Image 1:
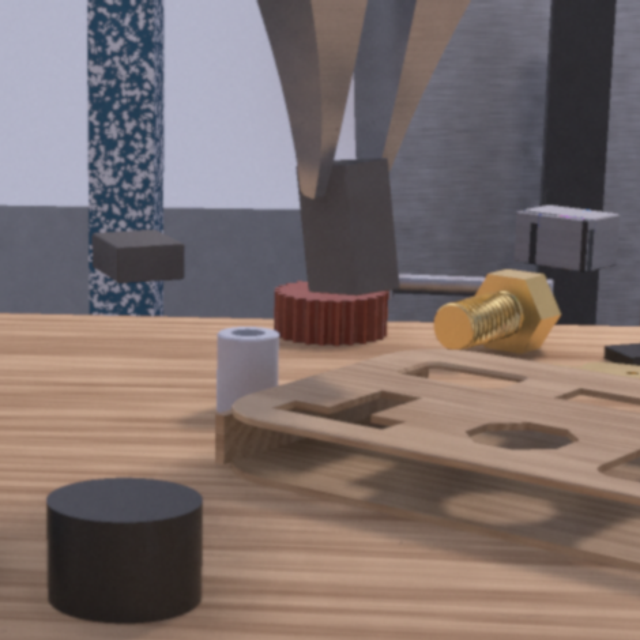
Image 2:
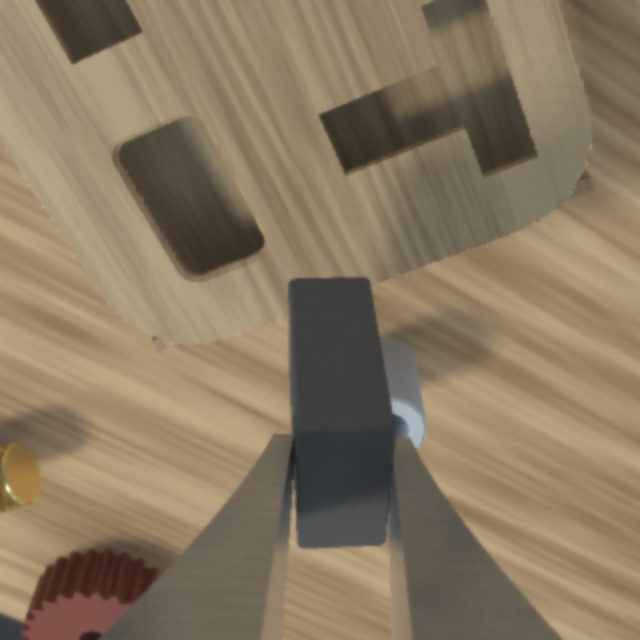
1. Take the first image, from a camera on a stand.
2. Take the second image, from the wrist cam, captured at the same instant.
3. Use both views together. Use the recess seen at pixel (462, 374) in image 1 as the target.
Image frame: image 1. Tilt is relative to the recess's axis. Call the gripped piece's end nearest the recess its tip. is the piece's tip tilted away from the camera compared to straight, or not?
no
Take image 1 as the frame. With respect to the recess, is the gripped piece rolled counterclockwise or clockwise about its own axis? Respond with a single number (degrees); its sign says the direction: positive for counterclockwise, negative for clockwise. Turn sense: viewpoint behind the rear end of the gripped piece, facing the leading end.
-24
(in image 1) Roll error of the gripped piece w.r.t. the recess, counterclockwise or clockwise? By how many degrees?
Clockwise, 24°
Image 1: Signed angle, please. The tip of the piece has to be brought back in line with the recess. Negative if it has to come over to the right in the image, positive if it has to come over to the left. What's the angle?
7°
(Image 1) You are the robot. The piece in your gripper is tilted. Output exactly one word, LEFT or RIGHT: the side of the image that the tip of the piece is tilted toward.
RIGHT
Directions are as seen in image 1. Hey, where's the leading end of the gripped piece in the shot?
[353, 290]
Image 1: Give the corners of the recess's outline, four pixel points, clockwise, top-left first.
[395, 372], [432, 361], [529, 377], [494, 389]
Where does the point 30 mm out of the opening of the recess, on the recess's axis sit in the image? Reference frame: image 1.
[467, 269]
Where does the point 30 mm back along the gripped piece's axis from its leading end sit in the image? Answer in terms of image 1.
[342, 182]
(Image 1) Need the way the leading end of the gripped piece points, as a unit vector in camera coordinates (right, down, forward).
[0.12, 0.97, 0.20]
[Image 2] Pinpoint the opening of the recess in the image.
[192, 202]
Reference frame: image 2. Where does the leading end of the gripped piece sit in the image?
[327, 336]
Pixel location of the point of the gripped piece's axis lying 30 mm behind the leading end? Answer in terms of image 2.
[341, 463]
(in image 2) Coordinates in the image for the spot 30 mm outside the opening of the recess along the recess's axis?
[169, 278]
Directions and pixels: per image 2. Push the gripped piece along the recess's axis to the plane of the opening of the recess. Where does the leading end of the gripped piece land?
[327, 272]
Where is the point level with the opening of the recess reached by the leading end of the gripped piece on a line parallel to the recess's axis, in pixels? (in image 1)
[351, 372]
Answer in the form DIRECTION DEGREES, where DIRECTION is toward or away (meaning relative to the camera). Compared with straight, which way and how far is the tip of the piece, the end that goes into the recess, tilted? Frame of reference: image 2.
toward 7
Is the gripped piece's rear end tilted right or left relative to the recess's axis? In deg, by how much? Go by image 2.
Right, 5°
